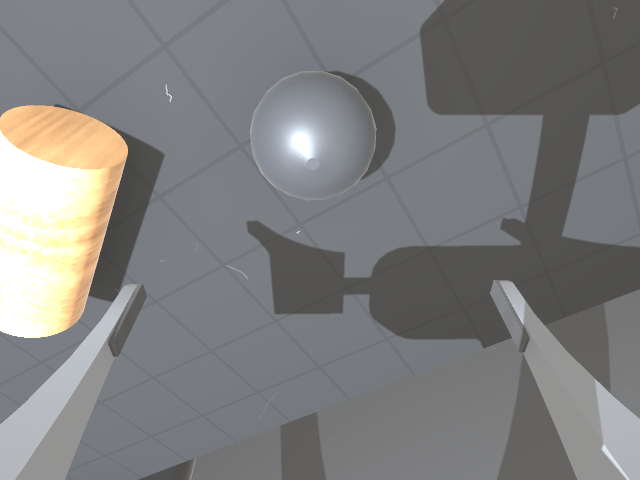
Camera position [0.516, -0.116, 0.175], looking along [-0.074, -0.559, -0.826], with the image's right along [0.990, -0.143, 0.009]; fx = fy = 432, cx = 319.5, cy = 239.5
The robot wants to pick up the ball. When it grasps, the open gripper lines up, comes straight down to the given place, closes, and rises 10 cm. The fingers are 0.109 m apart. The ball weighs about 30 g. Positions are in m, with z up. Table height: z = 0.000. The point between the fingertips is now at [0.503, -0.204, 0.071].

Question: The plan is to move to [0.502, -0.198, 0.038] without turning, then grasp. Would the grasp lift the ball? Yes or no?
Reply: No

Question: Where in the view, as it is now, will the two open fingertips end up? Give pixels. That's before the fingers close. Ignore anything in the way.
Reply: [166, 218] and [458, 216]

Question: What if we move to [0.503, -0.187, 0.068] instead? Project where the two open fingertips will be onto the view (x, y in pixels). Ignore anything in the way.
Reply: [128, 239] and [491, 235]

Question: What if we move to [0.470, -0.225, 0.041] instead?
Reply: [109, 289] and [377, 286]
